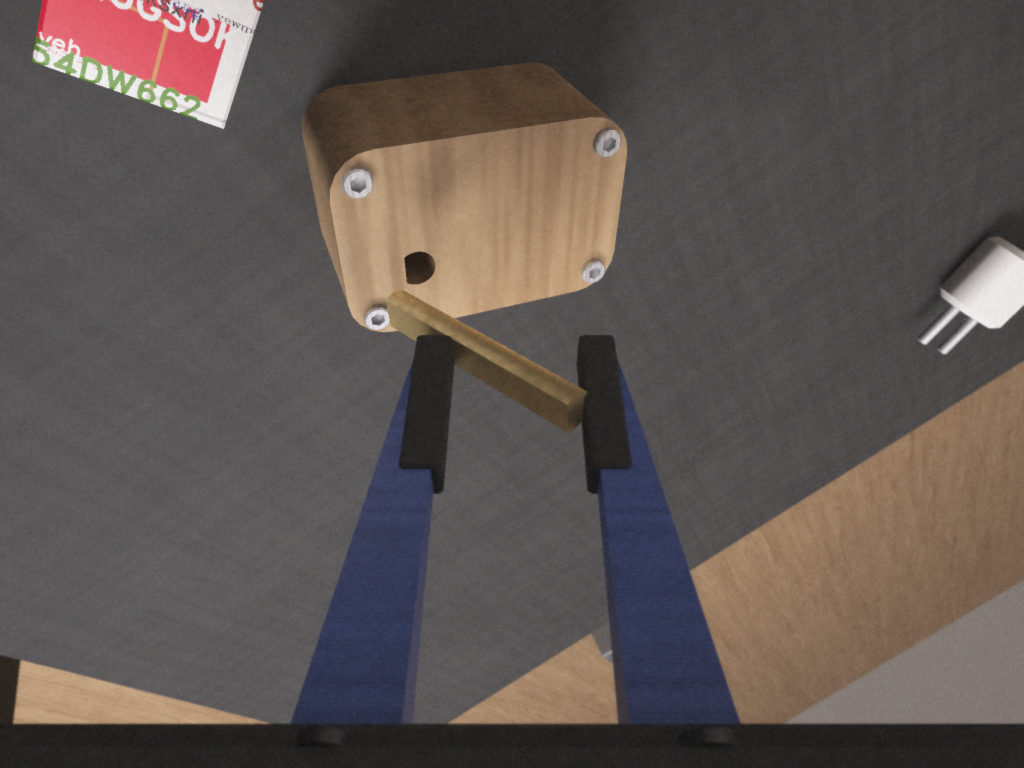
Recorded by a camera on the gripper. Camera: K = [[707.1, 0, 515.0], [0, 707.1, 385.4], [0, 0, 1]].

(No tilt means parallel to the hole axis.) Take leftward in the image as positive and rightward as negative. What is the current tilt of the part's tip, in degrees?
26°

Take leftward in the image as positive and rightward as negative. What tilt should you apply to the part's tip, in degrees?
-26°

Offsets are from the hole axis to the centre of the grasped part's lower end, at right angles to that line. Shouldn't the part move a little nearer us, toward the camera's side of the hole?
No

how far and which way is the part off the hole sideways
7.0 mm left
